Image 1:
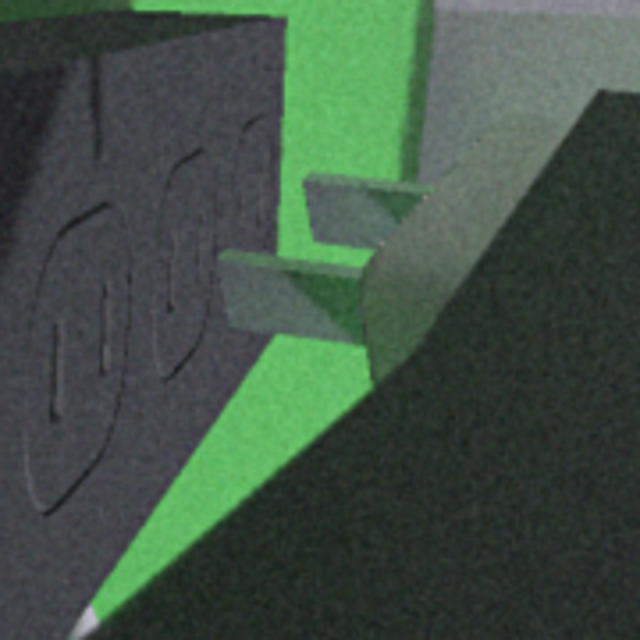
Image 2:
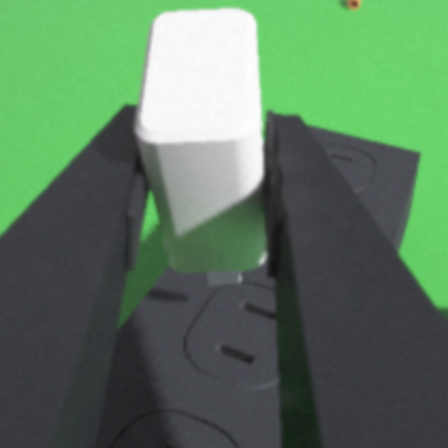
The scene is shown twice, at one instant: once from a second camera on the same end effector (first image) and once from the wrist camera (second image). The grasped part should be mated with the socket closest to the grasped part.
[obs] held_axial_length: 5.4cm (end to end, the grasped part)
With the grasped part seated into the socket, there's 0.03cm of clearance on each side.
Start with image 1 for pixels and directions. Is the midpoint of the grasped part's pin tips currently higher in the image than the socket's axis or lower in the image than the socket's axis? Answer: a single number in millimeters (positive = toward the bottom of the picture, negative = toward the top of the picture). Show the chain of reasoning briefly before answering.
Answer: Tip at (268, 245), socket at (83, 348)
Gap along the axis ≈ 13.2 mm
Pushed straight in, it lands at (101, 242)
Its miss has a component of 106.9 px toward the top of the picture
Scale that way ≈ 12.7 px/mm
Offset = 106.9 / 12.7 = 8.4 mm
Answer: -8.4

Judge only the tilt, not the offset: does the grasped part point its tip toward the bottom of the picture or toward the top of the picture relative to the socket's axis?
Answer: up

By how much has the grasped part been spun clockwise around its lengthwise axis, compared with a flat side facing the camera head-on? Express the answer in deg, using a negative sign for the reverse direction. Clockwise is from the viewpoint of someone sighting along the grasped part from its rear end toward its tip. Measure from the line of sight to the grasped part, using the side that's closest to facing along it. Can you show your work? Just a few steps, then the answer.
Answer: Across its tip, its midline runs from (262, 212) to (274, 277)
Square to the camera, that would run from (275, 207) to (261, 283)
So it's rolled about 36° anticlockwise
Answer: -36

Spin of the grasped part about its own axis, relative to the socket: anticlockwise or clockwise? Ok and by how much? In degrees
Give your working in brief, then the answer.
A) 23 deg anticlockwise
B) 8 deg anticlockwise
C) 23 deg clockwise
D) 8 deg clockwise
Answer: Across its tip, its midline runs from (262, 212) to (274, 277)
Matched to the socket, that would run from (270, 207) to (266, 283)
So it's rolled about 23° anticlockwise
Answer: A

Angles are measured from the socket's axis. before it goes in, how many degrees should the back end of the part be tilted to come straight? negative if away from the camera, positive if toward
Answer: -23°

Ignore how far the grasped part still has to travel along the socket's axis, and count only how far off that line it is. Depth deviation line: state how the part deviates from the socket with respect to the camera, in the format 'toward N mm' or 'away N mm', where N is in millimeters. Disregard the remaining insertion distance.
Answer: away 2.3 mm
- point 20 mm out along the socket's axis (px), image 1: (342, 350)
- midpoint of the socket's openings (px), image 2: (247, 330)
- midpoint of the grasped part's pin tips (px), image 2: (225, 252)
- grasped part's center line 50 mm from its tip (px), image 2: (201, 82)
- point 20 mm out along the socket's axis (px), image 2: (256, 246)
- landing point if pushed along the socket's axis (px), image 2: (220, 304)

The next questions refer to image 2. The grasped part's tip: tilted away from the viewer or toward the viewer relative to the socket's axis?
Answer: away

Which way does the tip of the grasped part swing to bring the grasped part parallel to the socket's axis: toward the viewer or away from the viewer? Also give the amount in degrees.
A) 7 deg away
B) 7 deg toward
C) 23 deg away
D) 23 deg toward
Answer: D

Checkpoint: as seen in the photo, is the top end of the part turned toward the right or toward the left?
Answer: left

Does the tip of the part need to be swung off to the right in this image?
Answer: No.
